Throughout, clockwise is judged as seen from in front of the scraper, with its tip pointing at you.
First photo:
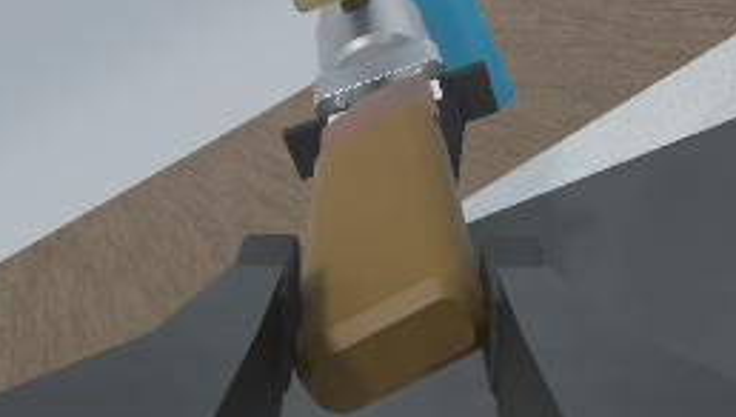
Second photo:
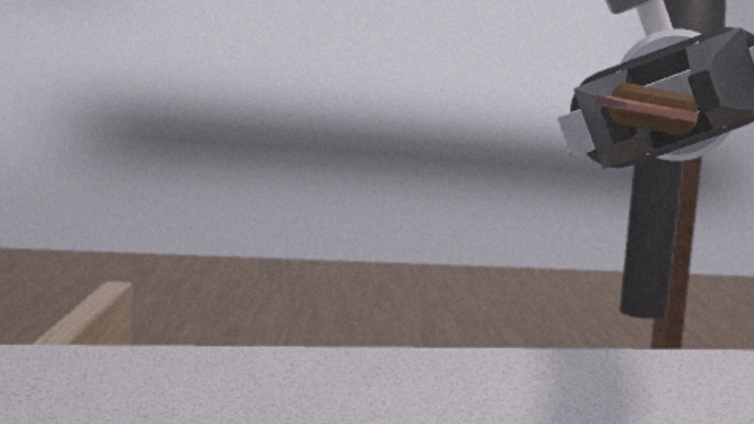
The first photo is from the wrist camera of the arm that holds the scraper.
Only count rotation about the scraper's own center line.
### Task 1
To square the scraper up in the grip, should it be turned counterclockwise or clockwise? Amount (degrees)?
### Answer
30° counterclockwise
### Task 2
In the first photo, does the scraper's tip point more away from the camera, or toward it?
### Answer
Away
